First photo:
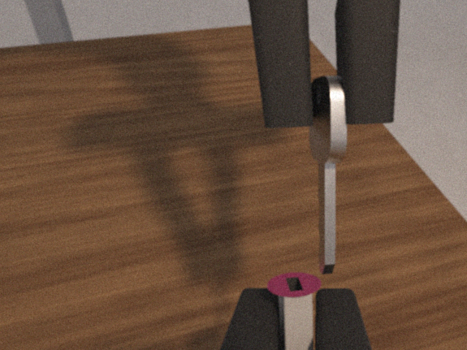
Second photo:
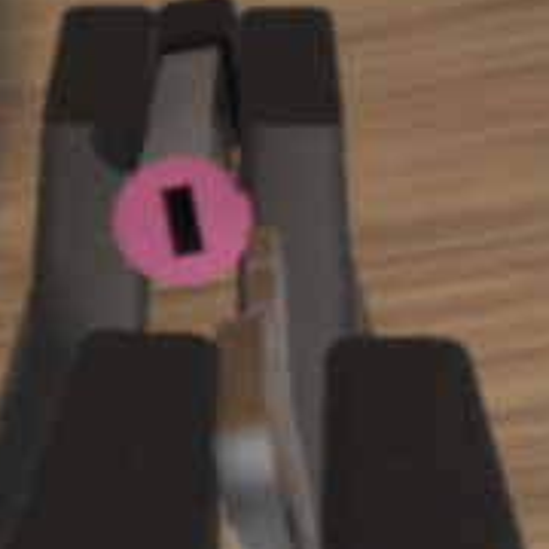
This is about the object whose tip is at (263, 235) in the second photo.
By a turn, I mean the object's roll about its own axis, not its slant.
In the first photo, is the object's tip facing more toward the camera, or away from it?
Away

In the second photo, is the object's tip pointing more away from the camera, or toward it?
Away

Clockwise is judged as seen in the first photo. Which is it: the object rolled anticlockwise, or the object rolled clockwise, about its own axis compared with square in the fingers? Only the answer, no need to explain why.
Anticlockwise

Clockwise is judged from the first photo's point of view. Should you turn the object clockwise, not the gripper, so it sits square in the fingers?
Yes

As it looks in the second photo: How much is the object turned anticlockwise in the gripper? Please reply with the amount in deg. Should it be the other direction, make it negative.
13

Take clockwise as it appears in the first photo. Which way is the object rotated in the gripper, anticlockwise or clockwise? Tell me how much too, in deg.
Anticlockwise, 13°
